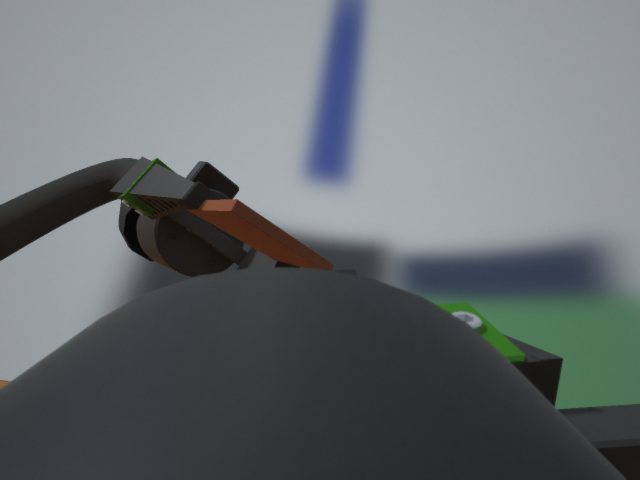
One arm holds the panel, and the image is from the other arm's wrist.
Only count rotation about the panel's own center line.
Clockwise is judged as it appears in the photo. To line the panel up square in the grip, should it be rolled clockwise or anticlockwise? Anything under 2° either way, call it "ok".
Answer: Clockwise
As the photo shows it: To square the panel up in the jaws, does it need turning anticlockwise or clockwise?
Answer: Clockwise
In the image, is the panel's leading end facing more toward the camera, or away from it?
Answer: Toward
